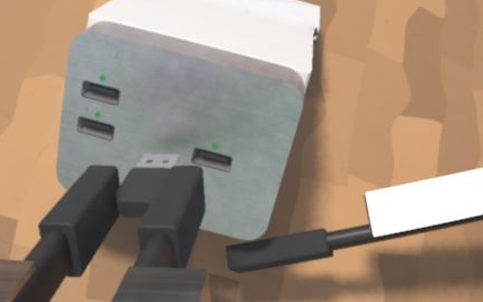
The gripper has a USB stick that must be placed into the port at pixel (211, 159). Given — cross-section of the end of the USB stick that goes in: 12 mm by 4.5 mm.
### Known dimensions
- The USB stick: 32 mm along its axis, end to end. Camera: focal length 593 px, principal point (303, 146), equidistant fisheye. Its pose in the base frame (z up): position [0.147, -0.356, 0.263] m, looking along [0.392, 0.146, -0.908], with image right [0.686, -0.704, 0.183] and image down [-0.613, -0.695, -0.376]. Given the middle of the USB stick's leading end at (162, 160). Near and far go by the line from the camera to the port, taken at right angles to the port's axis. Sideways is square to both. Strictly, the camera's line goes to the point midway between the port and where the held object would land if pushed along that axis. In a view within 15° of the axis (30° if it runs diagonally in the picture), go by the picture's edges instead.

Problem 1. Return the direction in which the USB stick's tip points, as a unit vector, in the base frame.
[0.63, 0.40, -0.66]
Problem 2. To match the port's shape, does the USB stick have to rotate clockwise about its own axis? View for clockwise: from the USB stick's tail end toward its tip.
yes
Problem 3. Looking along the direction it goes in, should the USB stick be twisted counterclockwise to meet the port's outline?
No.
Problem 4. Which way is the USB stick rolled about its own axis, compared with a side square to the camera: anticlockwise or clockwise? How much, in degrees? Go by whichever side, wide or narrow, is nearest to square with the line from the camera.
anticlockwise, 31°
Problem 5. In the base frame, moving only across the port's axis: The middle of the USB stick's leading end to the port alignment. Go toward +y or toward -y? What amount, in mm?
-y, 12.6 mm
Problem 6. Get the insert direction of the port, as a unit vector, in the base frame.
[0.63, 0.40, -0.66]
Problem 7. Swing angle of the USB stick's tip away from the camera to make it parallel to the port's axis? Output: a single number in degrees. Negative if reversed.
0
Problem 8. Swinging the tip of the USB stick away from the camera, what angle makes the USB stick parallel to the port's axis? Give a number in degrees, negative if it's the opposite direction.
0
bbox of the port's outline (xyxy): [192, 148, 231, 171]
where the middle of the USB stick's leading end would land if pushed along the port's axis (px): (167, 150)
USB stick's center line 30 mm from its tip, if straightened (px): (137, 206)
